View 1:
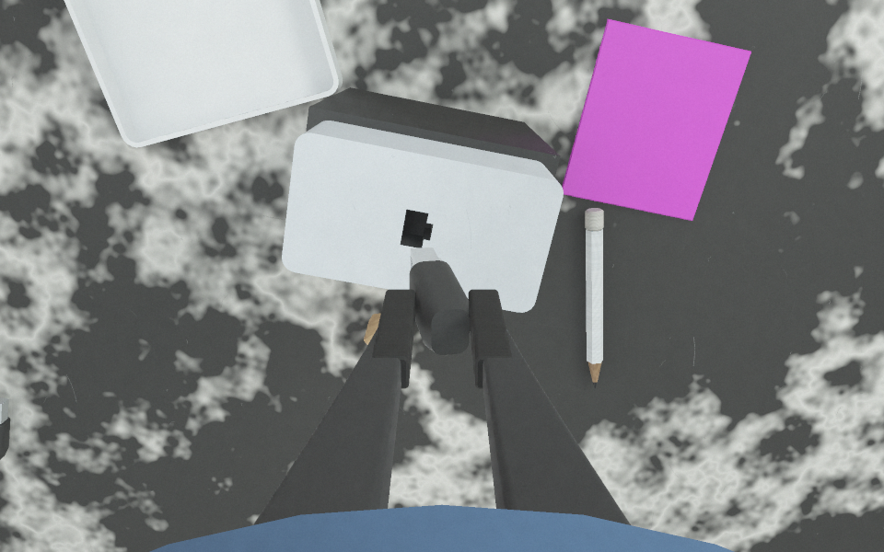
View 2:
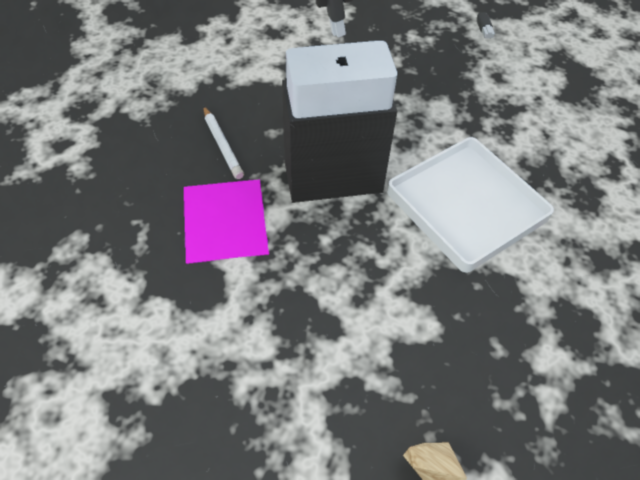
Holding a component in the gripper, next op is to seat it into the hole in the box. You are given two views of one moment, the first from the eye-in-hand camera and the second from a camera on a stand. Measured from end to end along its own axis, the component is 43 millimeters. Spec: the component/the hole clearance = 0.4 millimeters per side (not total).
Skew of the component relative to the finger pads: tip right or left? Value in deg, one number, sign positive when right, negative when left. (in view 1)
-11
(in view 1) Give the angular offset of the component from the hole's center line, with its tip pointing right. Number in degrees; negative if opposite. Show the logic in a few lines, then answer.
Tip at (421, 266)
30 mm back along its center line: (440, 309)
If it were straight, that would be at (418, 305)
The difference has a component of 23.0 px right
At about 4.0 px/mm, that's 23.0 / 4.0 = 5.8 mm
Its back end leans asin(5.8 / 30) = 11° that way, so its tip points left
Answer: -11
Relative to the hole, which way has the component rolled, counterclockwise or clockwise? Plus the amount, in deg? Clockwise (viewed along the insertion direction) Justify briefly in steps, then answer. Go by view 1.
Across its tip, its midline runs from (406, 267) to (436, 265)
Matched to the hole, that would run from (406, 264) to (436, 267)
So it's rolled about 11° counterclockwise
Answer: 11 deg counterclockwise
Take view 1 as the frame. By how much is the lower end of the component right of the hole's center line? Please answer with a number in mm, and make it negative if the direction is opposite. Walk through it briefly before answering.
Tip at (421, 266), hole at (414, 229)
Gap along the axis ≈ 26.8 mm
Pushed straight in, it lands at (423, 240)
Its miss has a component of 11.0 px right
Scale that way ≈ 3.02 px/mm
Offset = 11.0 / 3.02 = 3.6 mm
Answer: +3.6
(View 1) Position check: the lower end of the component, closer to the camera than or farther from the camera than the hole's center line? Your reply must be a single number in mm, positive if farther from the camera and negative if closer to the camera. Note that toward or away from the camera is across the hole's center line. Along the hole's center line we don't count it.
+3.3
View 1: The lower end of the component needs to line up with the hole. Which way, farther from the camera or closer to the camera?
Closer
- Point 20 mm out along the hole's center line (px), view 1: (411, 247)
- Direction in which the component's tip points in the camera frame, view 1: [-0.19, -0.38, 0.91]
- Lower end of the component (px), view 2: (339, 32)
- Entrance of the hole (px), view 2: (342, 61)
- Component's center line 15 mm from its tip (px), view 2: (336, 16)
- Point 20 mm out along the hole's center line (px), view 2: (344, 41)
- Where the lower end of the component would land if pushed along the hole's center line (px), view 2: (337, 59)
